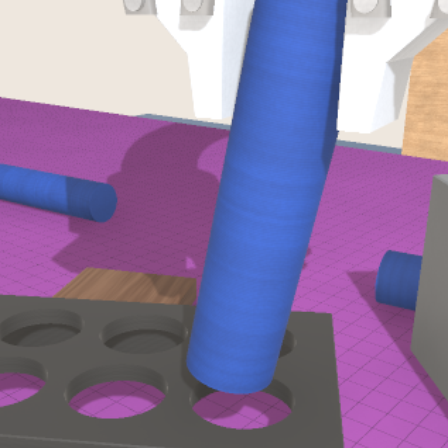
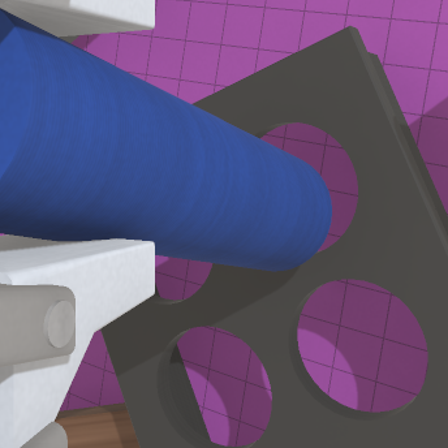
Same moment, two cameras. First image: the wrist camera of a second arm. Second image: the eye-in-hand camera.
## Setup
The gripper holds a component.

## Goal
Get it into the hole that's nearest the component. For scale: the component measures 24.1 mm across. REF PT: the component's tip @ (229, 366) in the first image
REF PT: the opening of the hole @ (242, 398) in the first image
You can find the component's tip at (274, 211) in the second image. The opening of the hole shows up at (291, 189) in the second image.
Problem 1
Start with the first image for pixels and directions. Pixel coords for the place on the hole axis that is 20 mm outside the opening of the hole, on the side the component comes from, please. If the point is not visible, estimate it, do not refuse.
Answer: (243, 333)
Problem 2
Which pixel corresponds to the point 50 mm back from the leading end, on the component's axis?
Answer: (268, 196)
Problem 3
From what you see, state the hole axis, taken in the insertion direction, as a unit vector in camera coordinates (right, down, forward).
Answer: [0.00, 0.92, 0.38]
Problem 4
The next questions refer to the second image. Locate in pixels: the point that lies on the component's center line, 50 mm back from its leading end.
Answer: (155, 174)
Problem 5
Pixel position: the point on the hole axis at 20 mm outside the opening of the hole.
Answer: (254, 195)
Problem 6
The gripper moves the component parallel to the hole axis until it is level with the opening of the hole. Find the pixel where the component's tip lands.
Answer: (289, 208)
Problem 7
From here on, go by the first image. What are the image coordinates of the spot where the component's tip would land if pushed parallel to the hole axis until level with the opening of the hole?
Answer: (229, 393)
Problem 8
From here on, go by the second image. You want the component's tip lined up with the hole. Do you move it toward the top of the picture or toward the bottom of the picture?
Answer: Up
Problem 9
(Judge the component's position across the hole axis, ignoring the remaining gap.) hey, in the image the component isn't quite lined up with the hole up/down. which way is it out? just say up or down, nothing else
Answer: down
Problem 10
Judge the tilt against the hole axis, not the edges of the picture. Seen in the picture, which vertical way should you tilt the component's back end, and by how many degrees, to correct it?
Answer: Down, 11°
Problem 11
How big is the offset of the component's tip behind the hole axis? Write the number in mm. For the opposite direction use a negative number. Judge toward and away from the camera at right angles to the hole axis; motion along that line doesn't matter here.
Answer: 1
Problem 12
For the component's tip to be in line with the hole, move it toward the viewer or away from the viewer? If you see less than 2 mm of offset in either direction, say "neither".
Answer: neither
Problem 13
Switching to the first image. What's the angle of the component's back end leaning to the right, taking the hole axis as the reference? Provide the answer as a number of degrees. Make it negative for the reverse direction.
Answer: 10
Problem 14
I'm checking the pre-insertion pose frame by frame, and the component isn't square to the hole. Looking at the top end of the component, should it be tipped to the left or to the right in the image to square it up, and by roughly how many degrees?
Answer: To the left, about 10°
